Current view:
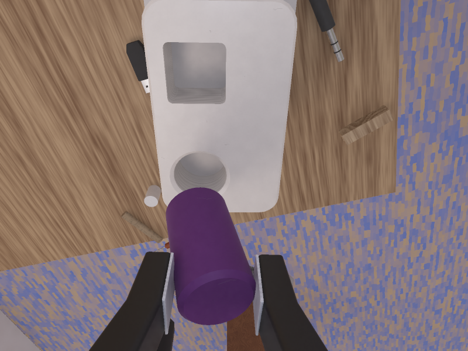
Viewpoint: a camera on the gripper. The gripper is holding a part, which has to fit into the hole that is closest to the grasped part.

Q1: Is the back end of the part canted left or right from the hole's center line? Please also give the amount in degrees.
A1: right, 13.1°
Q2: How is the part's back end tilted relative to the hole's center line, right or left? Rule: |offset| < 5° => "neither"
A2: right
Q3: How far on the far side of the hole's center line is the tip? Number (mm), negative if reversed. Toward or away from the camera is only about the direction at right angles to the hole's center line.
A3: 0
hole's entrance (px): x=200, y=177
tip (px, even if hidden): x=196, y=210
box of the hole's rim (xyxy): [173, 154, 226, 198]
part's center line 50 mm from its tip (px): x=217, y=297
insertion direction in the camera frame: [-0.02, -0.53, 0.85]
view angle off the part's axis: 39.3°
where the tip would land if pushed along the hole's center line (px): x=200, y=177
